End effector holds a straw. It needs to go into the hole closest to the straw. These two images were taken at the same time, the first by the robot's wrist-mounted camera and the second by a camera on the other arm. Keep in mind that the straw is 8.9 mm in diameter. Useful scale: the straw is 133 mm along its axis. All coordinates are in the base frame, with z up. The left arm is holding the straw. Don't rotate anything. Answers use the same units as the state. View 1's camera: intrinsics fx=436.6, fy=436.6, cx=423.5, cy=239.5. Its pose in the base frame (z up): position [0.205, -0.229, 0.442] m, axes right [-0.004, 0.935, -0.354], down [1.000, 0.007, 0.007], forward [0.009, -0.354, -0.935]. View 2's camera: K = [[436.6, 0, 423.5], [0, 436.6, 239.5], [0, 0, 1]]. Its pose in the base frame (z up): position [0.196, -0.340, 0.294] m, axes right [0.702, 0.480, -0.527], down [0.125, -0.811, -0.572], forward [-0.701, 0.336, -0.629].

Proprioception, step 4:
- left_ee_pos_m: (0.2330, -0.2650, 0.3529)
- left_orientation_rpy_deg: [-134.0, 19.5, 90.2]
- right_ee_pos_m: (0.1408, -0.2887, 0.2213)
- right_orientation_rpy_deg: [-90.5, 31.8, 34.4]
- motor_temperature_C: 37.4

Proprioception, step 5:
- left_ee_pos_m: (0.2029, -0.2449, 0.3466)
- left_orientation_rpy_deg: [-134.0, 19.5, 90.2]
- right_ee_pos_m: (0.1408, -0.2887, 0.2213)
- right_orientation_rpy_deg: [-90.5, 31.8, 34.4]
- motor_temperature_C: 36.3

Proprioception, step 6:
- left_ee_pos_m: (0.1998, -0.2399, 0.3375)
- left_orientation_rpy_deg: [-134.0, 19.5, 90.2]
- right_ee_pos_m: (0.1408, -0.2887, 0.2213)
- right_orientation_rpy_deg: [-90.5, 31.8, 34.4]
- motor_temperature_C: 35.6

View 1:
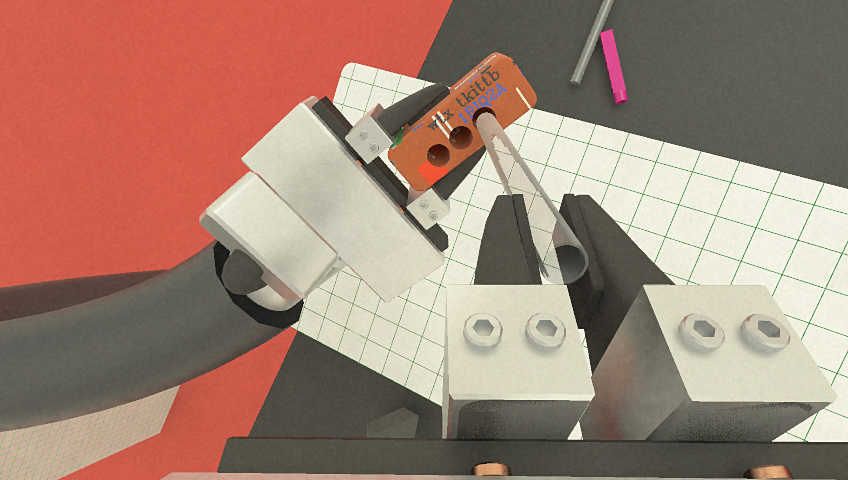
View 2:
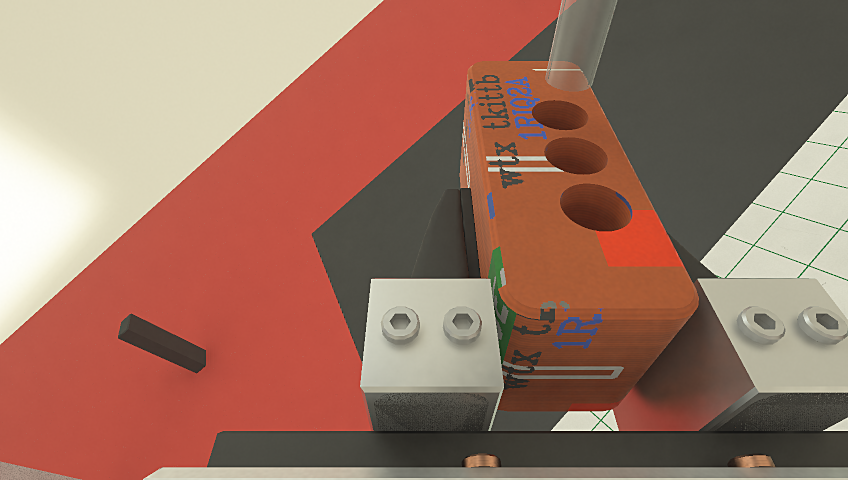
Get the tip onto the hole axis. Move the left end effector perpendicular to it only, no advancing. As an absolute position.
(0.1998, -0.2399, 0.3375)

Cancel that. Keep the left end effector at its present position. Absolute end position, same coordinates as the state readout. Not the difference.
(0.1998, -0.2399, 0.3375)

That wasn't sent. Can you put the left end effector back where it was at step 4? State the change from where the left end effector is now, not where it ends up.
(0.0332, -0.0251, 0.0154)
